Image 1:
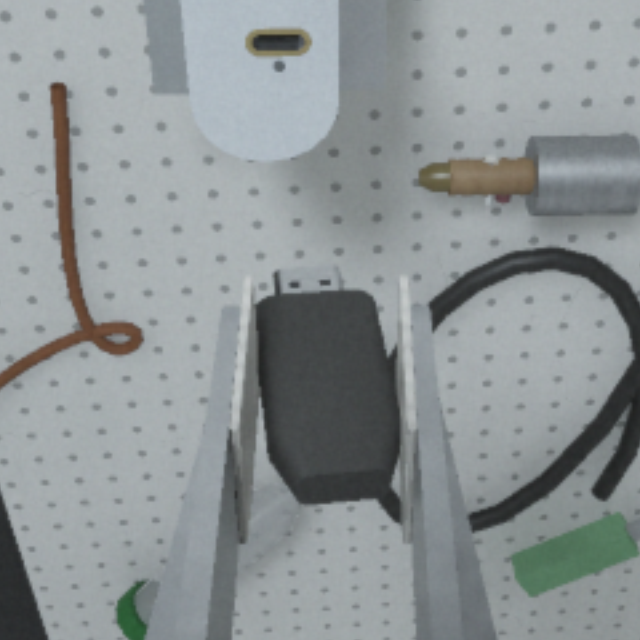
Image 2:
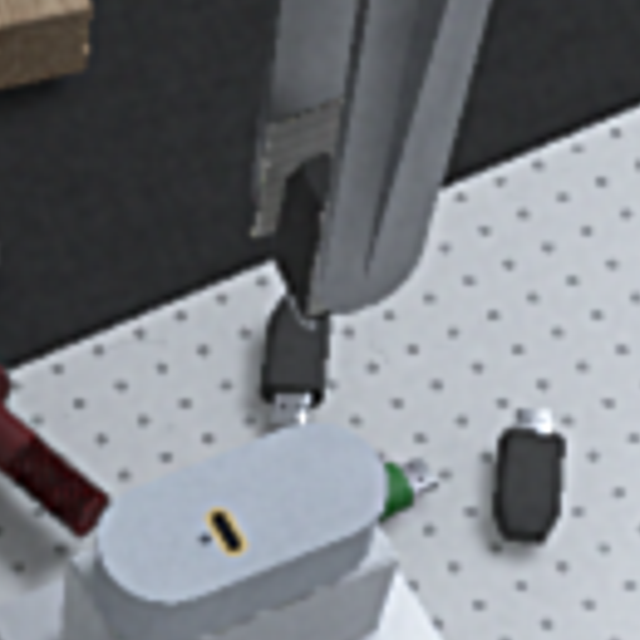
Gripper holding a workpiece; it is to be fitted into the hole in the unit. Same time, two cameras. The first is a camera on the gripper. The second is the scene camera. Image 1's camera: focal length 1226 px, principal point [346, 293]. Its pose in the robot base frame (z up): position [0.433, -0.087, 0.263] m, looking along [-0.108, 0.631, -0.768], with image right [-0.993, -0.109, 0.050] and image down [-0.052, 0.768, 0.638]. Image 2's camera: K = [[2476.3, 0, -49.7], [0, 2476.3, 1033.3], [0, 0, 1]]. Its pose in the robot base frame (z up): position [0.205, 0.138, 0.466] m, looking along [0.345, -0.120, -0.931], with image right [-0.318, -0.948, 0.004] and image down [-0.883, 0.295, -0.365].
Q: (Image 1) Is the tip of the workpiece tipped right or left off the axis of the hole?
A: left

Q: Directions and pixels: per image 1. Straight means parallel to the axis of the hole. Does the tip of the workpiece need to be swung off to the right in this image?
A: Yes.

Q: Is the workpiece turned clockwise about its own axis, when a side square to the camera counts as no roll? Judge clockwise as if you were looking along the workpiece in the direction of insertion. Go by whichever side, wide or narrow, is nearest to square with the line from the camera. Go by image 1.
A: yes

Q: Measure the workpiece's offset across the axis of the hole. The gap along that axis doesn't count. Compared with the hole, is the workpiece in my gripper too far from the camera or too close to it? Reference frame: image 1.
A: It's too close to the camera.

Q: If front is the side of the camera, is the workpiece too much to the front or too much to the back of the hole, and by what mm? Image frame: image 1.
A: Too much to the front, 3.8 mm.

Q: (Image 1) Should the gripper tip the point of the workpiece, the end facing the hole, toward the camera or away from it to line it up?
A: Away from it

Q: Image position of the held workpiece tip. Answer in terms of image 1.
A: [306, 272]

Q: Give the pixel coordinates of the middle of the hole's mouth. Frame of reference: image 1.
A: [278, 42]

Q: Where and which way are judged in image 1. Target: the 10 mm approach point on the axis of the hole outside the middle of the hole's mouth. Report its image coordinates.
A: [278, 73]

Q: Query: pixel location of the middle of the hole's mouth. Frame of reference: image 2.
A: [226, 531]

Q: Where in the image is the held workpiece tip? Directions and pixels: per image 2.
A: [301, 306]

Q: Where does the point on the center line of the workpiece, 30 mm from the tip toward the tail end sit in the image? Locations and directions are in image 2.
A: [326, 194]

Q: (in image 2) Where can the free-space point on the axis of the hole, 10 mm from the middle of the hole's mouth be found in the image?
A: [232, 500]

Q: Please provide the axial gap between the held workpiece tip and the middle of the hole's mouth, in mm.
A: 65.4 mm

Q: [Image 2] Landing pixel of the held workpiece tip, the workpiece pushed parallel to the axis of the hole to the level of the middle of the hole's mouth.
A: [252, 537]

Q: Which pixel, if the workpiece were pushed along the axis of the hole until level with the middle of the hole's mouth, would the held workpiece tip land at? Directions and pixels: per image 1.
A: [296, 21]

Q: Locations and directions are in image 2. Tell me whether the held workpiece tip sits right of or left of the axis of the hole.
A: right

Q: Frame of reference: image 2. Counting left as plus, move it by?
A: 4.9 mm
